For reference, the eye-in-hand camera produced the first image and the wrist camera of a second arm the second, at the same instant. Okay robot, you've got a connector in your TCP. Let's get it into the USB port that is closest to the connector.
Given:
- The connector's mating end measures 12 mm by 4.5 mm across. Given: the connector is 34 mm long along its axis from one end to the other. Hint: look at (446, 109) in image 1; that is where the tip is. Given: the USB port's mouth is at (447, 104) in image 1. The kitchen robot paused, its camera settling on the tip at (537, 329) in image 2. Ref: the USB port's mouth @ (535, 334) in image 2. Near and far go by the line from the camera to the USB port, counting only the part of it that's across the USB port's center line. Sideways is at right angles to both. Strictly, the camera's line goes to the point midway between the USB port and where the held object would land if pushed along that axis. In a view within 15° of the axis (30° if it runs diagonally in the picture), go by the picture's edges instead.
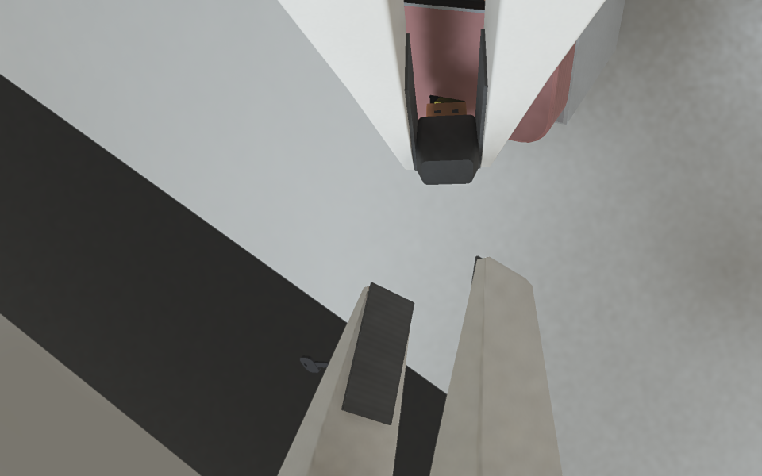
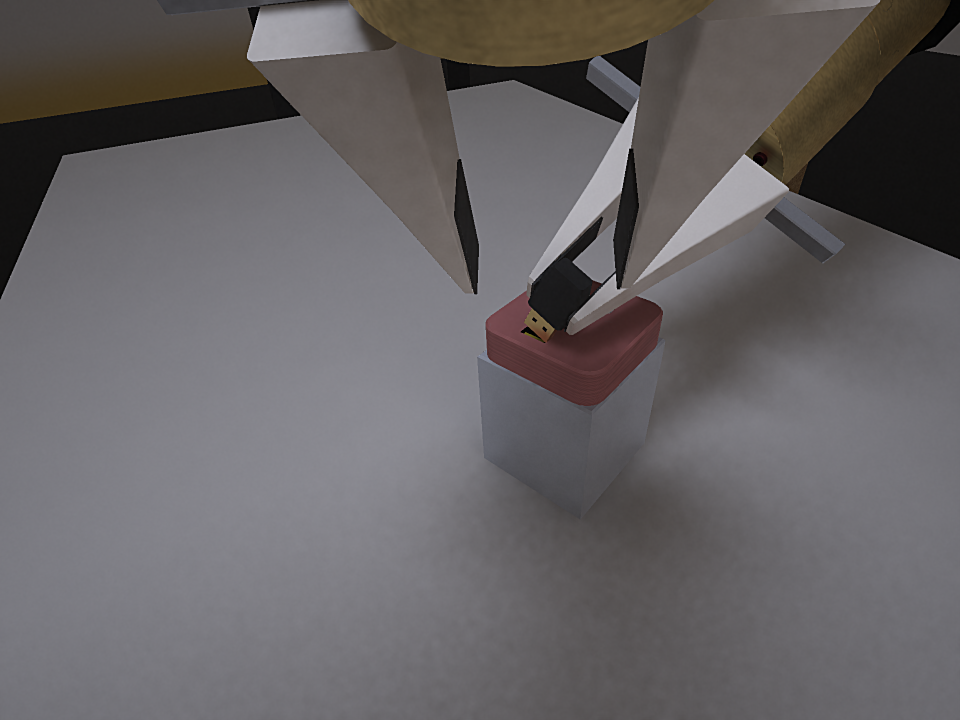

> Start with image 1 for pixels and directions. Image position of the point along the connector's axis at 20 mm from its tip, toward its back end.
(446, 143)
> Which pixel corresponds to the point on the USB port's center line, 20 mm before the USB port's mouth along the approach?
(417, 134)
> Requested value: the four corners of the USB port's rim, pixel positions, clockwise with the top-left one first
(429, 94), (465, 100), (465, 115), (429, 108)
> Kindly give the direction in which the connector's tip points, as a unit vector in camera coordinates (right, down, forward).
[0.08, -0.66, 0.75]
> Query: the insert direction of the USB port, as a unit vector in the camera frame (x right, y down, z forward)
[0.51, -0.58, 0.63]
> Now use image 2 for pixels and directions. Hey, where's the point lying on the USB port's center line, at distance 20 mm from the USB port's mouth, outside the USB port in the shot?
(536, 291)
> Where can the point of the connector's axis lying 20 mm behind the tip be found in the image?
(557, 299)
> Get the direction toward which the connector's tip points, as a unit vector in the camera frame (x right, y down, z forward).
[-0.27, 0.51, 0.82]
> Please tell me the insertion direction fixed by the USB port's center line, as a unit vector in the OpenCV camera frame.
[0.05, 0.77, 0.63]
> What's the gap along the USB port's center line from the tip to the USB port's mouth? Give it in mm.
2.7 mm
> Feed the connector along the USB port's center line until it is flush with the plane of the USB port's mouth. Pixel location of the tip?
(537, 335)
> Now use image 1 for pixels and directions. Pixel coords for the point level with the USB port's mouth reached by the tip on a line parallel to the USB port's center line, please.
(450, 105)
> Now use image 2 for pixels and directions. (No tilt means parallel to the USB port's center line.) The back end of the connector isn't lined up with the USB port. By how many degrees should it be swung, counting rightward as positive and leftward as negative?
-20°
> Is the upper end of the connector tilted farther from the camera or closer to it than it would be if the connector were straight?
closer
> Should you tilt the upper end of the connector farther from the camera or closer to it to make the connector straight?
farther
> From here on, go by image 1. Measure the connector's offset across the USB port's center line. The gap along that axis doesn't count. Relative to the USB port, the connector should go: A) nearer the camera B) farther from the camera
B
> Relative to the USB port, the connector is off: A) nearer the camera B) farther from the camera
A
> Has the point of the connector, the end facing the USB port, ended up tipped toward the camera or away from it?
Away from it
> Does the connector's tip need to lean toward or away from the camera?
It needs to lean toward the camera.
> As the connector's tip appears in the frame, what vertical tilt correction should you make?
Tip tilted down
